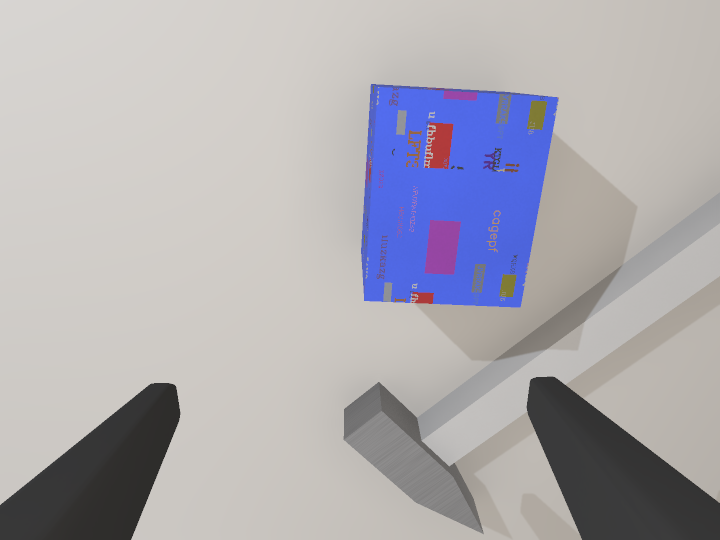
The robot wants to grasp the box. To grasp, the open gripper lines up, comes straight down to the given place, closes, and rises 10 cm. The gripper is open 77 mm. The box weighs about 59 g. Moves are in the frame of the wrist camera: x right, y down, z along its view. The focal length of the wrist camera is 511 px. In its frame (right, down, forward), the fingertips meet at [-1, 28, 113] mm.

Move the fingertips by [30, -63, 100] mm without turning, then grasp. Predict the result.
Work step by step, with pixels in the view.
Open fingertips: [335, 186] and [520, 184]
Their height above the table: 14 mm
Way in: clear.
The fingers overlap it by 42 mm from their tips.
Width at the pads: 57 mm
Once gripped, the pads press on it head-on.
Weight: about 59 g
Center of mass: [441, 188], 1 mm horizontally from the middle of where it's gripped
The pads can hold that.
Answer: It's held firmly, and lifts cleanly.
